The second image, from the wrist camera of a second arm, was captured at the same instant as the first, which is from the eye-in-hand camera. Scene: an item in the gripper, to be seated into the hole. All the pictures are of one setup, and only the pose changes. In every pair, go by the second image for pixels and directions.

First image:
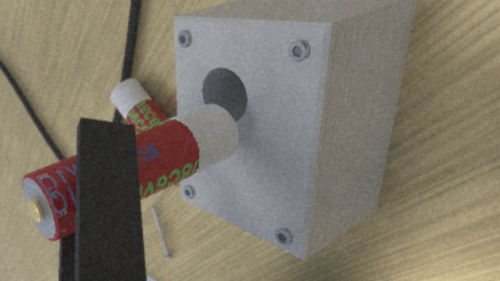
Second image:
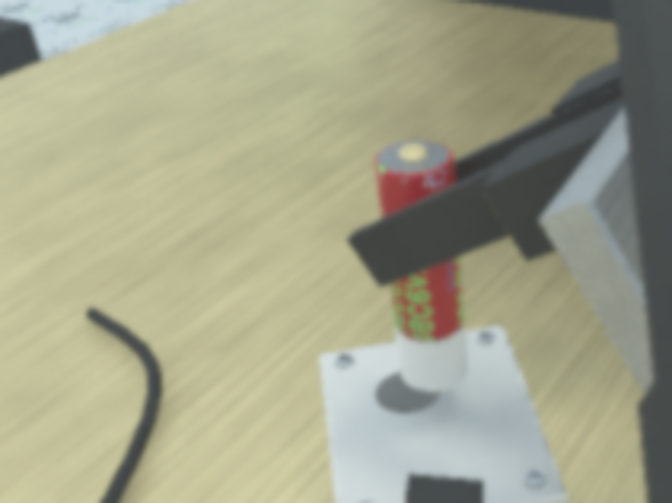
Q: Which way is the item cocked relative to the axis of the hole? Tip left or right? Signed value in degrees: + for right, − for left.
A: 0

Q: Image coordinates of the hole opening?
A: [408, 391]

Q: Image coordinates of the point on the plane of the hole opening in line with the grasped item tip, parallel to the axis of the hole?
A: [438, 402]

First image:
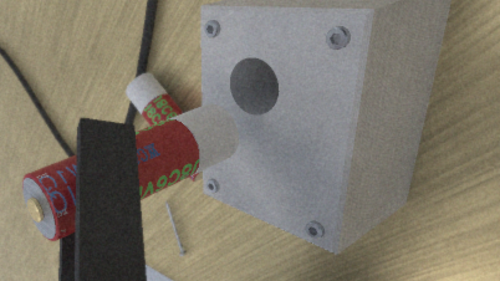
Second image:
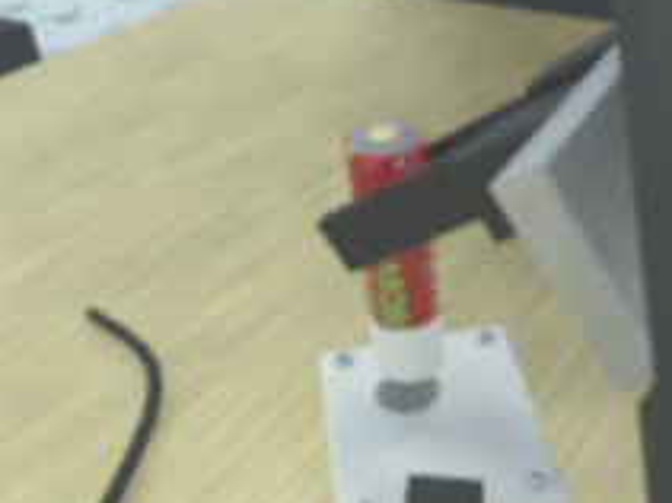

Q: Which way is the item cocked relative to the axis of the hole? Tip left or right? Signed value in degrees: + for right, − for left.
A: 0

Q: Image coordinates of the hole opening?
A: [408, 391]

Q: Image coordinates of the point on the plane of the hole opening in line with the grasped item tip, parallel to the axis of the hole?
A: [416, 412]

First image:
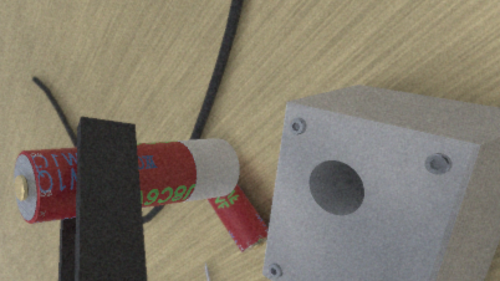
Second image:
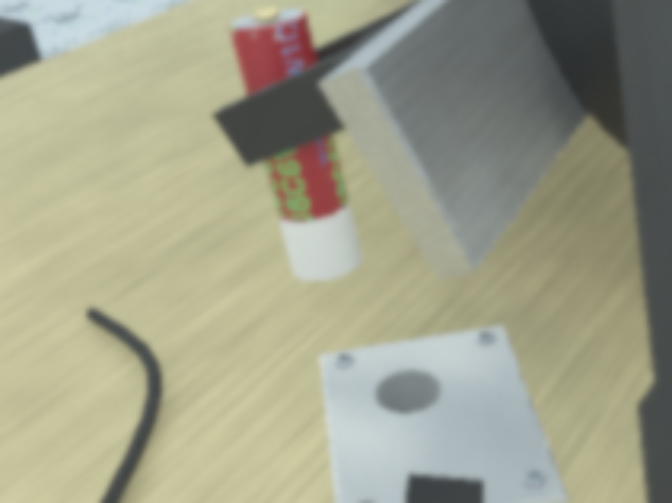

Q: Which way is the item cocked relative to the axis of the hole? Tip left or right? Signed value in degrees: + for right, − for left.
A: +4

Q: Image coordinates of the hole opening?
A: [408, 391]

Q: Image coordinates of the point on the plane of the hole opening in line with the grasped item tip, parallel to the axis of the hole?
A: [347, 376]

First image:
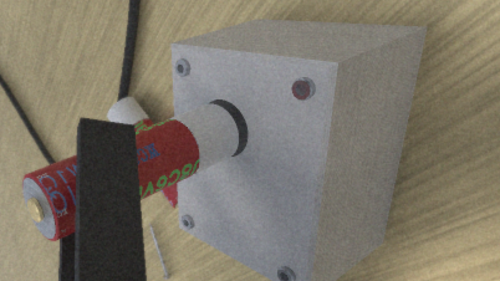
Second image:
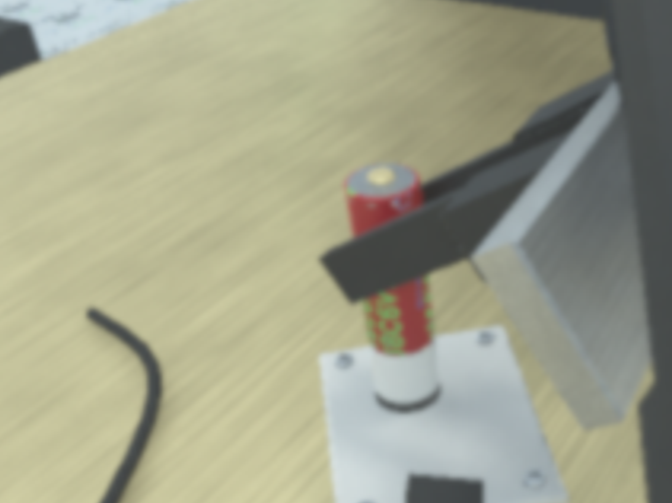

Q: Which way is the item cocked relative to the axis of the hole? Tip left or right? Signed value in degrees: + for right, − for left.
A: 0

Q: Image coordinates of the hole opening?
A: [408, 391]

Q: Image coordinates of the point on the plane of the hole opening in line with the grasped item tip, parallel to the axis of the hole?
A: [408, 391]

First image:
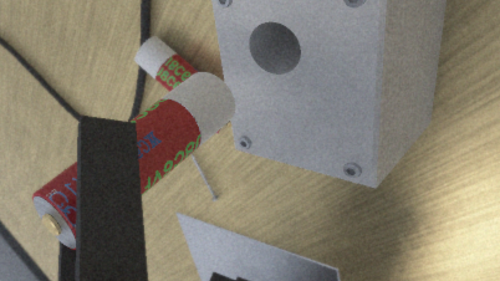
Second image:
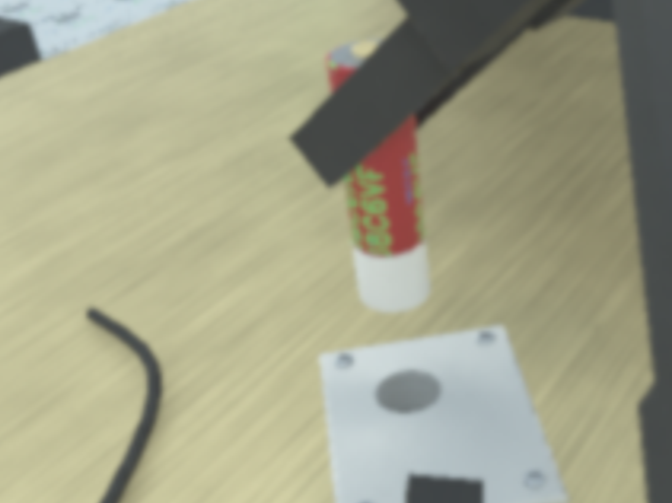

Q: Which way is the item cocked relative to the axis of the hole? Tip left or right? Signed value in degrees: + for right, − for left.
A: 0

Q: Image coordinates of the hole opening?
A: [408, 391]

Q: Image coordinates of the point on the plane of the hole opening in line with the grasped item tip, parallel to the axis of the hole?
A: [407, 390]

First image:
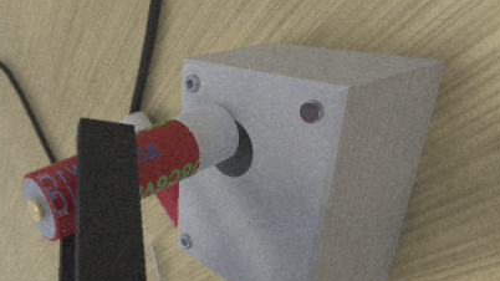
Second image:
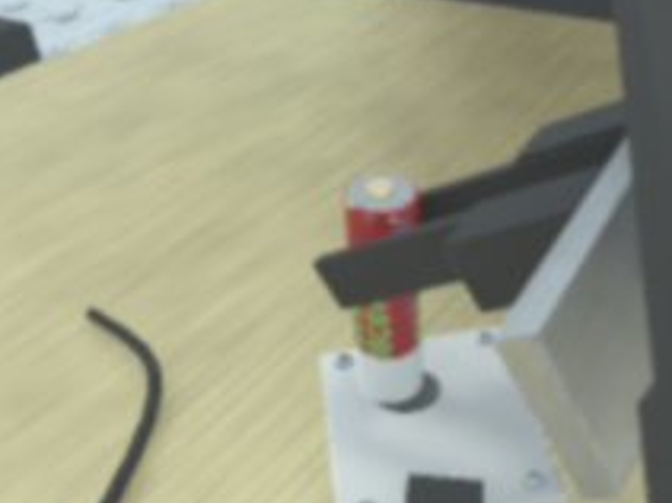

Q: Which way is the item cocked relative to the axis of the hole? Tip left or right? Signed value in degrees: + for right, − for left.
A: -4

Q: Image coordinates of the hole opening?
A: [408, 391]

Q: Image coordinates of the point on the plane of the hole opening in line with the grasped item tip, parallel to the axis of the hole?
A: [390, 384]
